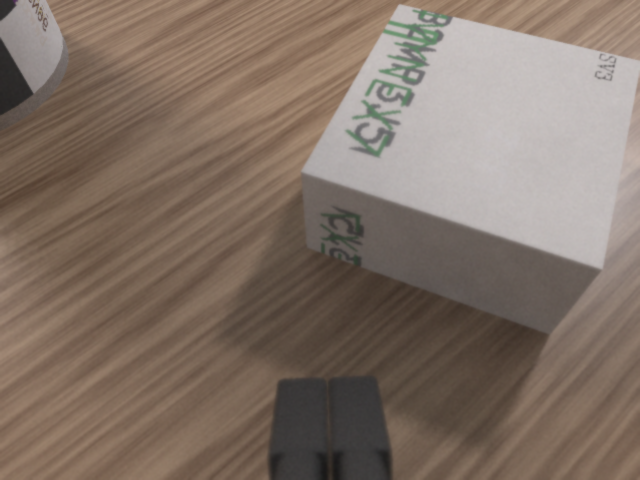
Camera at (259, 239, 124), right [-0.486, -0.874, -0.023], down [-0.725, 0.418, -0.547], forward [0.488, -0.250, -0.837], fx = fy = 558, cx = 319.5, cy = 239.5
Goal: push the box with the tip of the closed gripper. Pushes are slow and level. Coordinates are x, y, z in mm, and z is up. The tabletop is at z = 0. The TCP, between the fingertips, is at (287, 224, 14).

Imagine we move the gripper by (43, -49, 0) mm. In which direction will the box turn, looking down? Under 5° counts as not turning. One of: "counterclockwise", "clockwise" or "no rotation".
clockwise

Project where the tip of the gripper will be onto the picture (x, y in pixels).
(411, 170)
